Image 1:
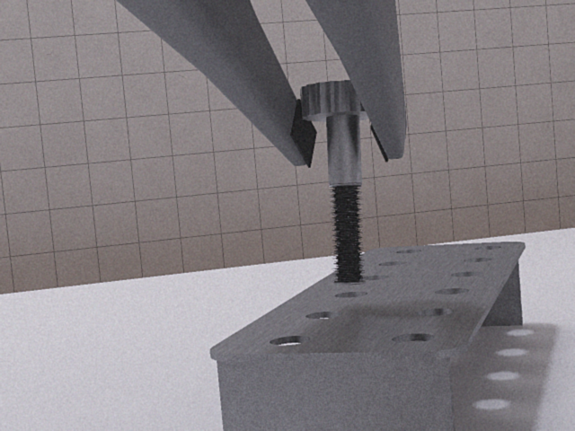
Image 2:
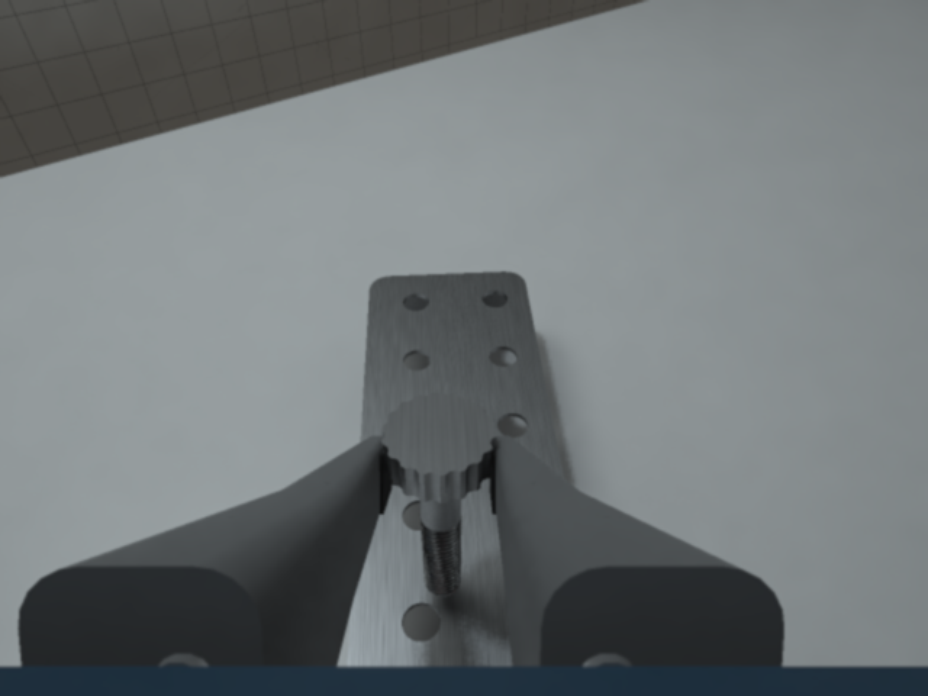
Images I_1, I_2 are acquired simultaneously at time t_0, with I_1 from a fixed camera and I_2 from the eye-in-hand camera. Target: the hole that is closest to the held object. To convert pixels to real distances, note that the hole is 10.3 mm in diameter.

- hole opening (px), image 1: (323, 315)
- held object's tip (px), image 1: (349, 284)
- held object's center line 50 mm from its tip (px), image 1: (342, 110)
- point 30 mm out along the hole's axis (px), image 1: (314, 209)
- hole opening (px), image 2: (421, 621)
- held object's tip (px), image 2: (442, 580)
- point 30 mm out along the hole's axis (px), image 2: (415, 570)
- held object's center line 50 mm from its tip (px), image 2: (439, 453)
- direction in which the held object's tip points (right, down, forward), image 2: [0.00, 0.78, 0.63]
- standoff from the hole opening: 7.3 mm
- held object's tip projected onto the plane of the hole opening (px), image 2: (443, 592)
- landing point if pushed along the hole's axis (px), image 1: (351, 309)
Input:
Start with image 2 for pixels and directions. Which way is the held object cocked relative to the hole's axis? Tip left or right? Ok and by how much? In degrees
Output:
left, 1°
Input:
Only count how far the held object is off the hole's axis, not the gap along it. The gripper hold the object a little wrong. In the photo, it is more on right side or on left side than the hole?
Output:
Right side
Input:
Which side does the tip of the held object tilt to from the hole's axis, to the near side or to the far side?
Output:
near side
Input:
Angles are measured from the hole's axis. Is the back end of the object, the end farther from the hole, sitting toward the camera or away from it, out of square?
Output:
Away from it
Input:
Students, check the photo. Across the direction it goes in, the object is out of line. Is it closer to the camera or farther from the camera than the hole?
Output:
Farther
